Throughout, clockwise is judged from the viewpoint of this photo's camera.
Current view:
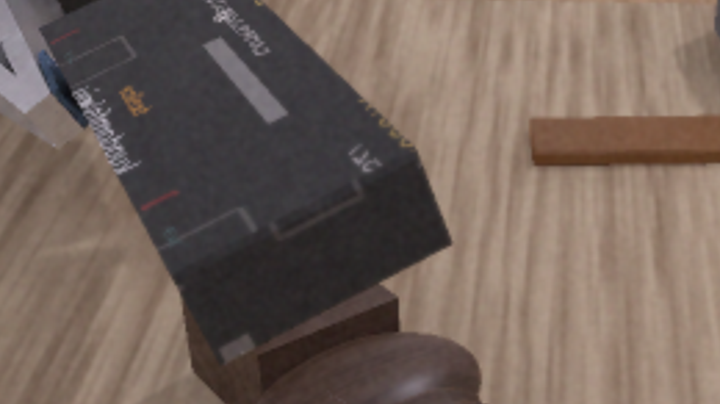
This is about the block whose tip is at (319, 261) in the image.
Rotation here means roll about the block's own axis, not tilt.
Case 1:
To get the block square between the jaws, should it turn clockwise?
no

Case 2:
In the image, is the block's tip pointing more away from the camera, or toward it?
toward

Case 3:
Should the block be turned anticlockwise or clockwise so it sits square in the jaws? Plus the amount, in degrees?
13° anticlockwise
